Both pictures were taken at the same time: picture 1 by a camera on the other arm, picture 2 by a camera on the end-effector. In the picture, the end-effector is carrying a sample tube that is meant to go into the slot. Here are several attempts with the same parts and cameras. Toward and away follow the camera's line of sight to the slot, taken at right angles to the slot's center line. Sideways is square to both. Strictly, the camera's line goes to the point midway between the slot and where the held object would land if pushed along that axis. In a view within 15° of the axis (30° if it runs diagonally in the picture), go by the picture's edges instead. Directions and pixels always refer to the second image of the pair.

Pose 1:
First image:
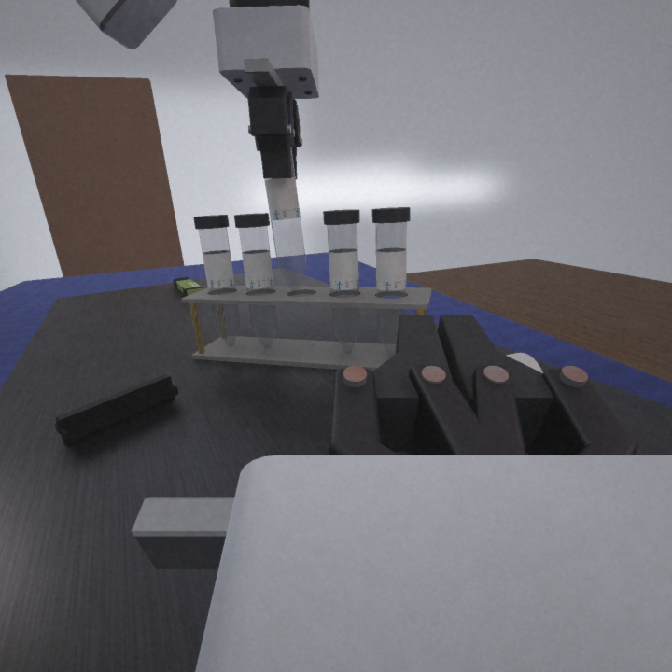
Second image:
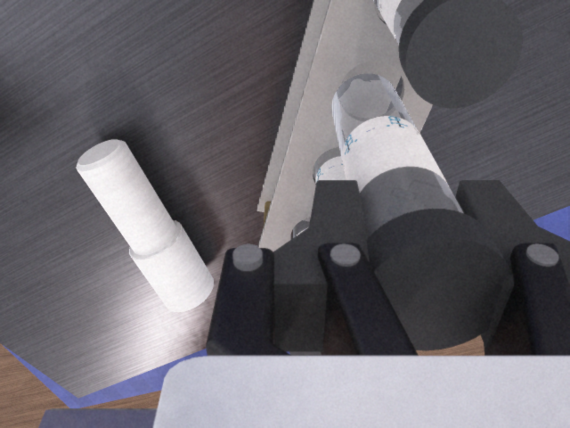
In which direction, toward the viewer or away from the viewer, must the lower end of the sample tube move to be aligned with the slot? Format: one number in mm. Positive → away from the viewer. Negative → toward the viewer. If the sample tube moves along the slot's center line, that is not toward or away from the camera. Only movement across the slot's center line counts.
5.2

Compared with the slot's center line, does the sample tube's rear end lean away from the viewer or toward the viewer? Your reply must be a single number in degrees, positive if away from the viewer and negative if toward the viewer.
-3

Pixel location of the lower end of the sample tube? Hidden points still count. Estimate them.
(357, 86)

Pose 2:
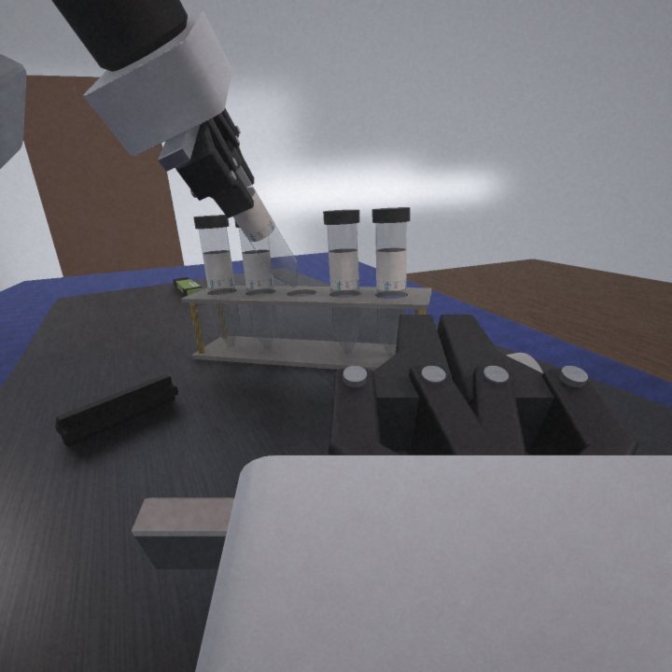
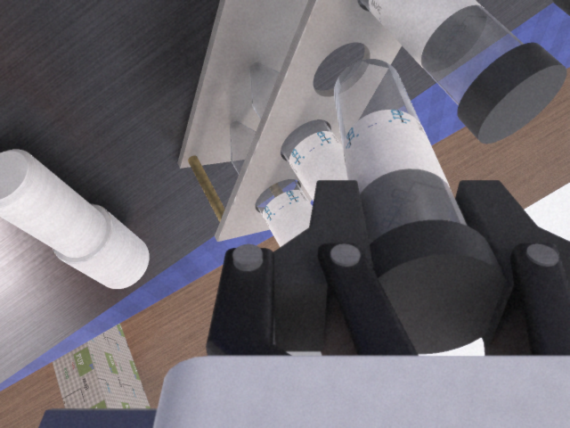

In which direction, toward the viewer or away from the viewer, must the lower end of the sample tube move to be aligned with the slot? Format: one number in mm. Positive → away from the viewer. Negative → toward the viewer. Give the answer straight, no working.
1.6

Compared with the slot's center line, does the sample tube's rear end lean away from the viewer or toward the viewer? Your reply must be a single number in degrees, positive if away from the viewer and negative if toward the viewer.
-34

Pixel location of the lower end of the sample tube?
(360, 68)

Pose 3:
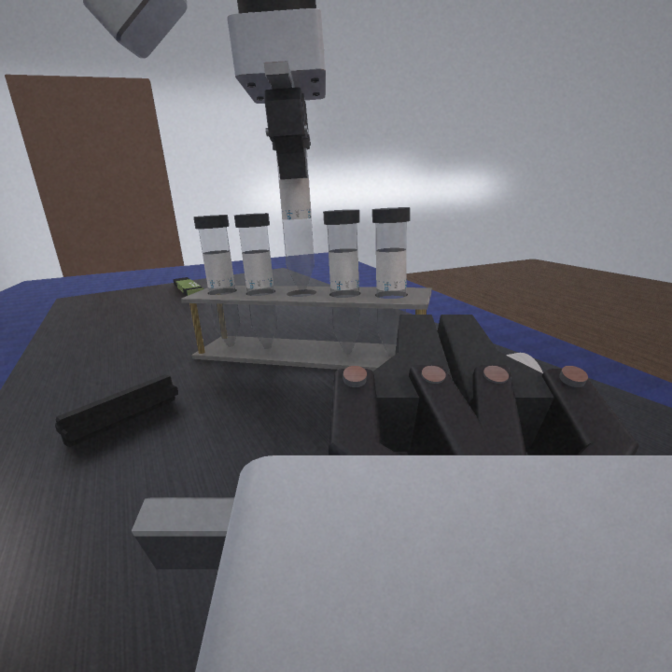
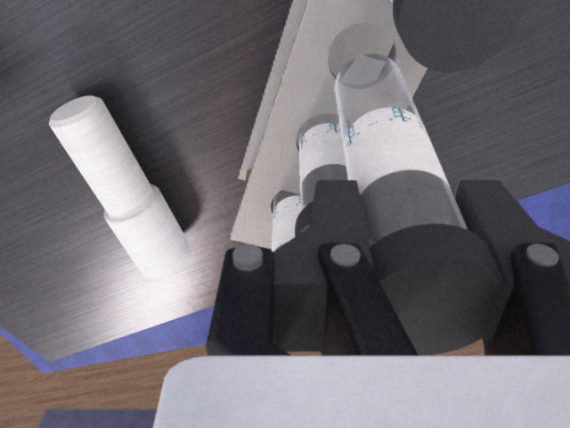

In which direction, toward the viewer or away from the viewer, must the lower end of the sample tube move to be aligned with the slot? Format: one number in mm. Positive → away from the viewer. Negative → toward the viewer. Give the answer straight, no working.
-0.6

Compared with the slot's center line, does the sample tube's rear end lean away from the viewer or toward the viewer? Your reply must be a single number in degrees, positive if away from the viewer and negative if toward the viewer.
0

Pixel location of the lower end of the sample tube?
(361, 62)

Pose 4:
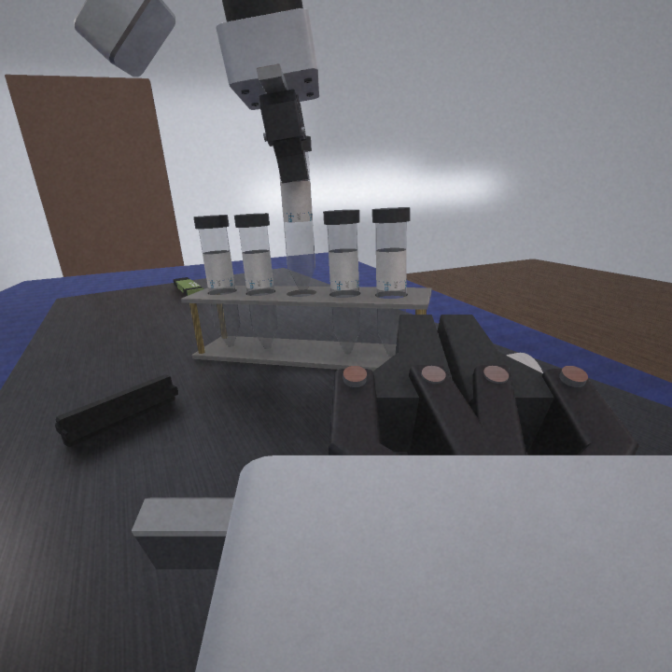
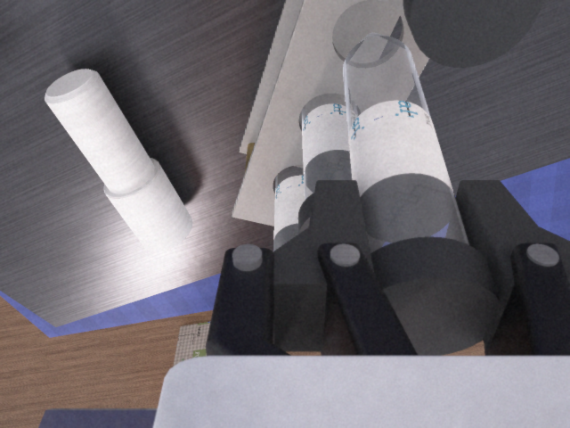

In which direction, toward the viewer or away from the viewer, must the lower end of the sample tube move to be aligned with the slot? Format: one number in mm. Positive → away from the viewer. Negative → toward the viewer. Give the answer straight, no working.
-1.7

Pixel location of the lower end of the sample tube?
(372, 40)

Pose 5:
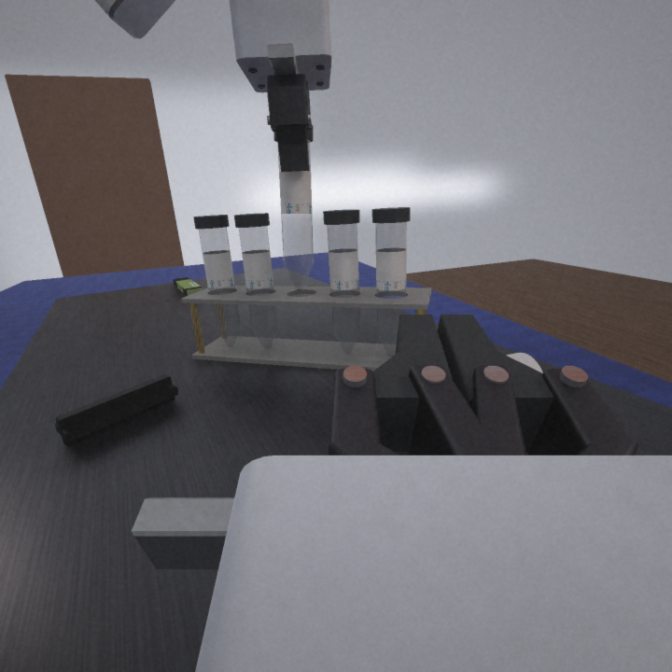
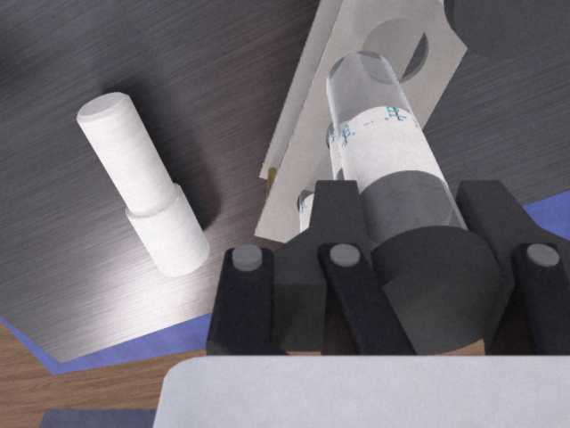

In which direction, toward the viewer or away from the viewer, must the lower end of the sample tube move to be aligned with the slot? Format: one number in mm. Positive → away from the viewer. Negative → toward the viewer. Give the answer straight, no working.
6.7

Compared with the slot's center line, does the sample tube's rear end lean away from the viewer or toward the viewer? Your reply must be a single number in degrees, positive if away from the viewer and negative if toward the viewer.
3

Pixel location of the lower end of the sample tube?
(351, 58)

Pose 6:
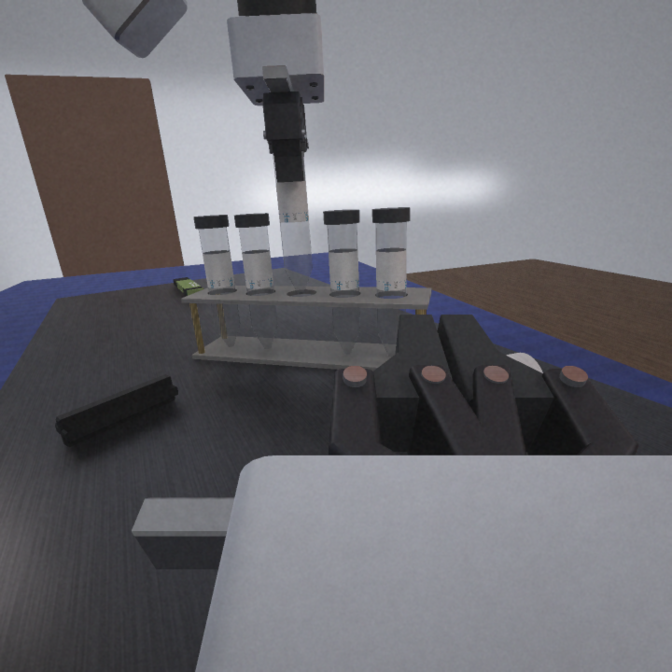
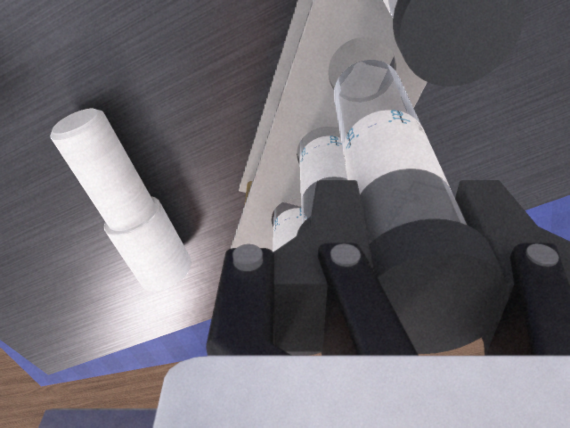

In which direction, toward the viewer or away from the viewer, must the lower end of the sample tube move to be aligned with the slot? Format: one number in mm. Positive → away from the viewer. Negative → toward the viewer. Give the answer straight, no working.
0.7

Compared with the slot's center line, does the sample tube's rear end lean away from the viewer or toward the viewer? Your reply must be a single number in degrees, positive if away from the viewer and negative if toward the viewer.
0

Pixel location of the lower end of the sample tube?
(360, 69)
